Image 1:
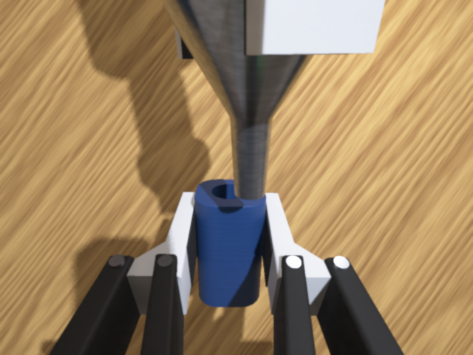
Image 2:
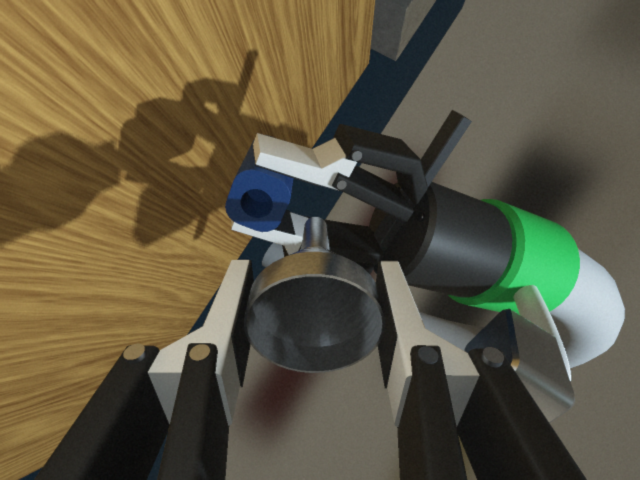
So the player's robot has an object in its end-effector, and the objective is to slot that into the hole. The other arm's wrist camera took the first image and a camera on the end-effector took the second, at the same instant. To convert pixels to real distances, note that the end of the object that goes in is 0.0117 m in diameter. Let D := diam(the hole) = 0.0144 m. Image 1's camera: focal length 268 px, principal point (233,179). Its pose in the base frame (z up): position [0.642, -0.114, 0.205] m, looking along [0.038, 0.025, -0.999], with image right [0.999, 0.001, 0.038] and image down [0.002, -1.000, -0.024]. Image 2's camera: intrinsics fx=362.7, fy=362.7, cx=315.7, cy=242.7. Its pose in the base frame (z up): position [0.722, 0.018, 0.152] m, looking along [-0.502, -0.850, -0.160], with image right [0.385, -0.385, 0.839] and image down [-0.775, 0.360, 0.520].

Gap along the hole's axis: 11.7 mm
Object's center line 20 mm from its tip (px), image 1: (251,127)
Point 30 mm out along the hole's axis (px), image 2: (245,239)
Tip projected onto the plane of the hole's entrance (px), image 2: (315,213)
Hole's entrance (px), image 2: (256,203)
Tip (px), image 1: (249,193)
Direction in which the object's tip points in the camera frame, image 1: [0.00, 0.92, 0.40]
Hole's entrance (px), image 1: (228,191)
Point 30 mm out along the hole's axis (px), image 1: (229,117)
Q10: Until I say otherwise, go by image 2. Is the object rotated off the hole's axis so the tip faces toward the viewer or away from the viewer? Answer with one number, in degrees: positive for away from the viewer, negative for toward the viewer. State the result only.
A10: -1
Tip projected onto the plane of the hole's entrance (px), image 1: (248,226)
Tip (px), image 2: (315,226)
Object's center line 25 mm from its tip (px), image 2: (315,261)
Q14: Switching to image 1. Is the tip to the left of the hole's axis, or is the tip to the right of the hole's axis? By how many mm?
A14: 7.3 mm right
